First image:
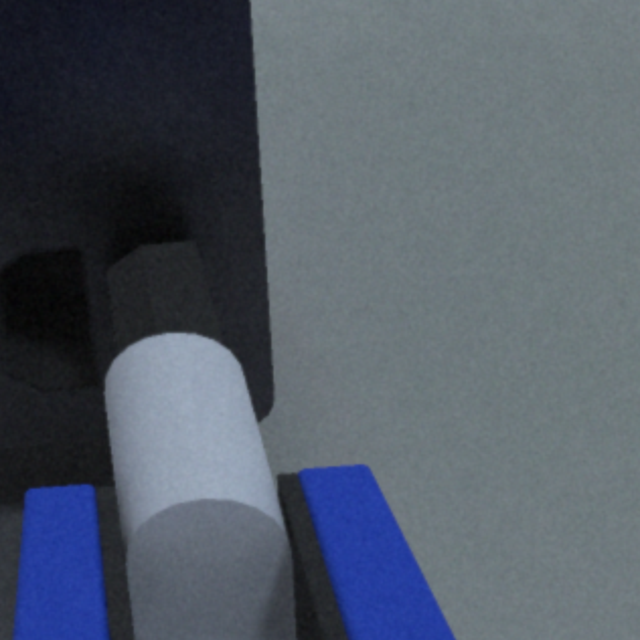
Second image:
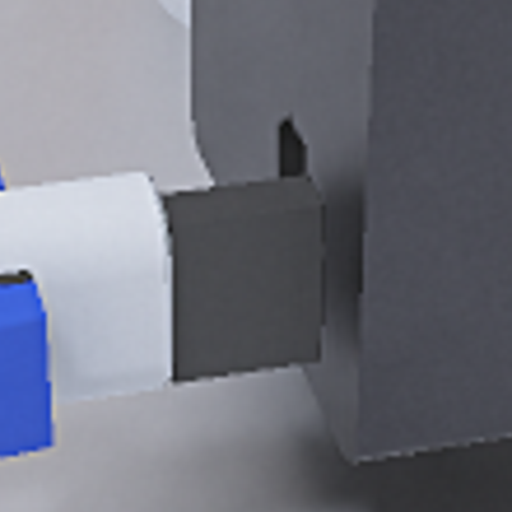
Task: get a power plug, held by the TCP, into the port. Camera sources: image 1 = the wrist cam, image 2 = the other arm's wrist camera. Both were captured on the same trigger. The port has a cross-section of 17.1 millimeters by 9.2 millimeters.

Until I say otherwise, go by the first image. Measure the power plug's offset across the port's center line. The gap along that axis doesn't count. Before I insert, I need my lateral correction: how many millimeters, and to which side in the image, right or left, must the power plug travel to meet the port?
11.3 mm, left
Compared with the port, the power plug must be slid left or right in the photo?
Left
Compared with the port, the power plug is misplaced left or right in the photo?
Right
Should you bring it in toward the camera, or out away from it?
Out away from it
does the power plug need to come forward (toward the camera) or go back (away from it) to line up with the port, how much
back, 1.0 mm
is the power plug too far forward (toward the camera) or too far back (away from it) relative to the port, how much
too far forward, 1.0 mm
